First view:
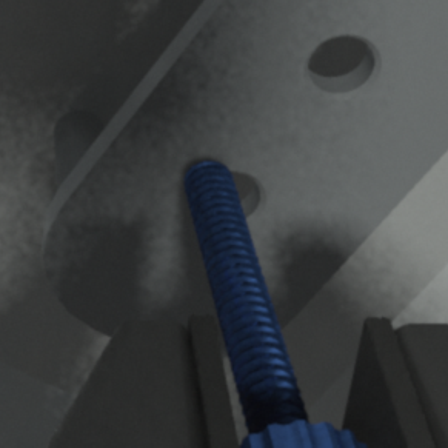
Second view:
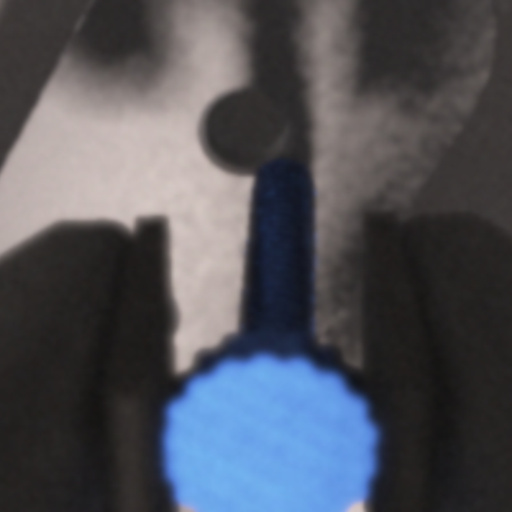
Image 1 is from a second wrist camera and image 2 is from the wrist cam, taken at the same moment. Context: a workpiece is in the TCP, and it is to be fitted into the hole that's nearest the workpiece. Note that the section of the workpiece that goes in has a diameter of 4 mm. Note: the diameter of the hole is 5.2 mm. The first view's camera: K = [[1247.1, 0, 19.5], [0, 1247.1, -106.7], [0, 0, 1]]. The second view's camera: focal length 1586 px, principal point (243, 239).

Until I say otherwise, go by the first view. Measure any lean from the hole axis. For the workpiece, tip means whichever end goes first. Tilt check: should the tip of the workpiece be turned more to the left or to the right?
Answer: right
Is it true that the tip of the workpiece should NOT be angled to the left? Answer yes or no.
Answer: yes
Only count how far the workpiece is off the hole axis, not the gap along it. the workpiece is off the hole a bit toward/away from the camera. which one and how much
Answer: toward, 3.6 mm
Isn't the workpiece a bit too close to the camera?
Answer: Yes
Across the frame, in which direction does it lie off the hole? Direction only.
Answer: left
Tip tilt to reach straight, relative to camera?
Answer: 2° away from the camera.
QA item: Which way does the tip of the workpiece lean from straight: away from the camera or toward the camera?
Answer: The tip leans 2° toward the camera.
